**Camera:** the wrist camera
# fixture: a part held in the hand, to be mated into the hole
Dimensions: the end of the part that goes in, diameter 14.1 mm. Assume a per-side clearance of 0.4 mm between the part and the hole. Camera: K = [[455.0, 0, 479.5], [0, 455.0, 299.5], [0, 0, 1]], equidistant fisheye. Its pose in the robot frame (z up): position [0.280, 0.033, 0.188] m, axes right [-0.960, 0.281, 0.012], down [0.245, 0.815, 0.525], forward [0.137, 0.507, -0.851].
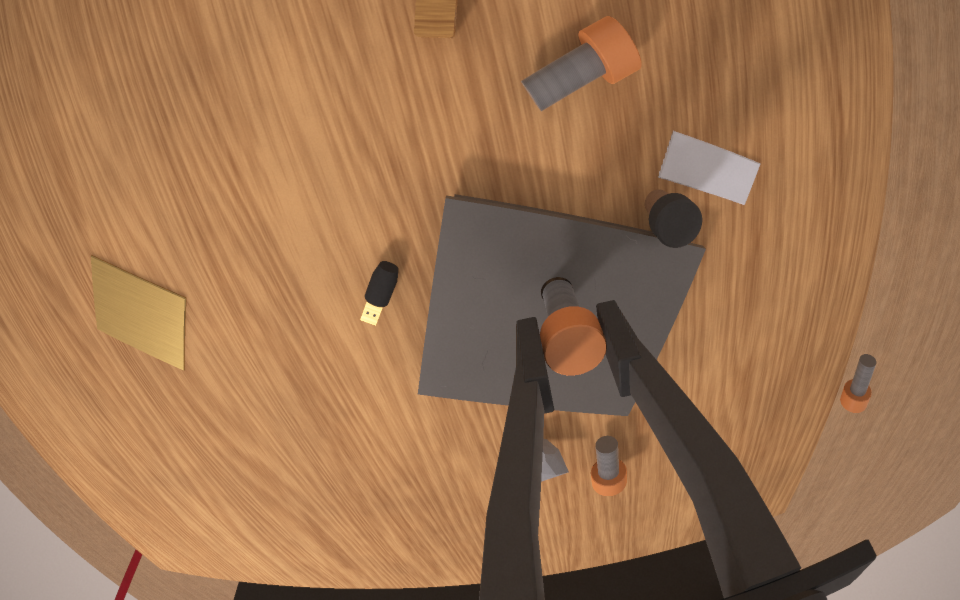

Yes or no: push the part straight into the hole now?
Yes. It's lined up and straight, so push it straight in.

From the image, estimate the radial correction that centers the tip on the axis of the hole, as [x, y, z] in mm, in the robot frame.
[0.3, -0.3, 0.0]

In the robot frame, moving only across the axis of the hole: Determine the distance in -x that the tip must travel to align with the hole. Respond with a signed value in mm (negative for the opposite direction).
-0.3

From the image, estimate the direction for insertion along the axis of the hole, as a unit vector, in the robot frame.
[0.00, 0.00, -1.00]

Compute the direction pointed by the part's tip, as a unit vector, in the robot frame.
[0.00, 0.00, -1.00]

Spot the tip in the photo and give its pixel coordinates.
(558, 293)

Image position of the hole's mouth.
(557, 291)

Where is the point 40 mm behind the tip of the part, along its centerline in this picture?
(574, 347)

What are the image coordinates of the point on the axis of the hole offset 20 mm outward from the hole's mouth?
(564, 316)

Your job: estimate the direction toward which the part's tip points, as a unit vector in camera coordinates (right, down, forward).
[-0.02, -0.52, 0.85]

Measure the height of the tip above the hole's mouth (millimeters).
1.5 mm

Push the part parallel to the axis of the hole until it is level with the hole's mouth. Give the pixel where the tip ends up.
(557, 291)
